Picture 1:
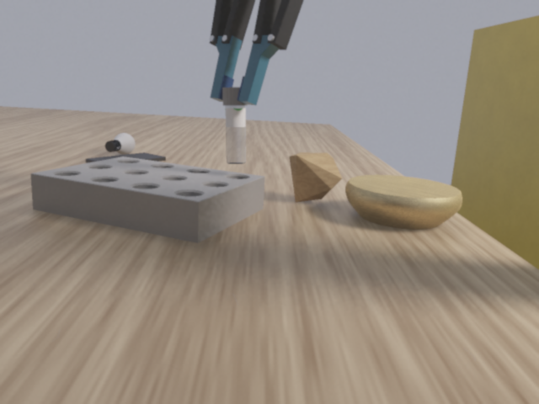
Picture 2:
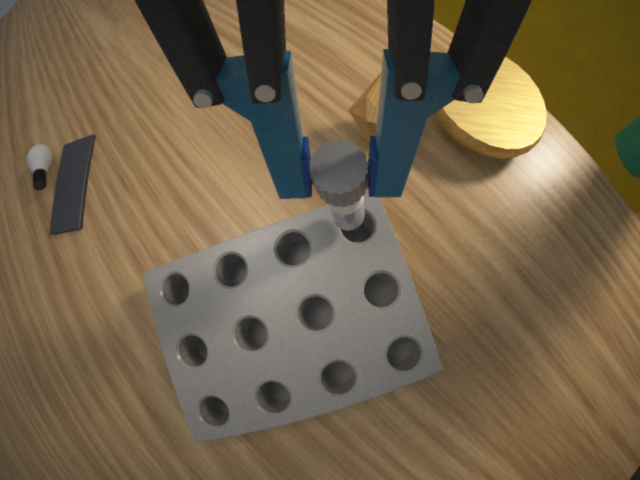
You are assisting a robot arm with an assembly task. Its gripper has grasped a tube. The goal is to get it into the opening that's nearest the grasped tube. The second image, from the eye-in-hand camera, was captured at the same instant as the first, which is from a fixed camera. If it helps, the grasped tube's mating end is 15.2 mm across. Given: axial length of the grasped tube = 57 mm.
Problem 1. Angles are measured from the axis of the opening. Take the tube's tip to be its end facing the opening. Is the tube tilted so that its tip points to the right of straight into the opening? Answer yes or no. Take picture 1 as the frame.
yes
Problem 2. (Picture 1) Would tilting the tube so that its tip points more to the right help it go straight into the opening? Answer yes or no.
no
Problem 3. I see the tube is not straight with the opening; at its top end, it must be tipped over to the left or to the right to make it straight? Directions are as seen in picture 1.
It must be tipped to the right.
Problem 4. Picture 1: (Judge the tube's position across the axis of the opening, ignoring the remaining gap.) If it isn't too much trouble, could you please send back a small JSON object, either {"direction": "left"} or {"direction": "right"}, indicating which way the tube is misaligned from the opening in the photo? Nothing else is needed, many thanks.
{"direction": "left"}
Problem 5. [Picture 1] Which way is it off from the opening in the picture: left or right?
Left
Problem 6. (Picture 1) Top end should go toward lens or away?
toward
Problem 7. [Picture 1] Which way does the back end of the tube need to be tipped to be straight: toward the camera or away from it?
The back end needs to be tipped toward the camera.
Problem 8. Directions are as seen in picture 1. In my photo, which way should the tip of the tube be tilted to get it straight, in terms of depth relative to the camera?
Away from the camera
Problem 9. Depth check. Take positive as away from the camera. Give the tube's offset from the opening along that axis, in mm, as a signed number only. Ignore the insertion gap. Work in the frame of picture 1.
+5.1
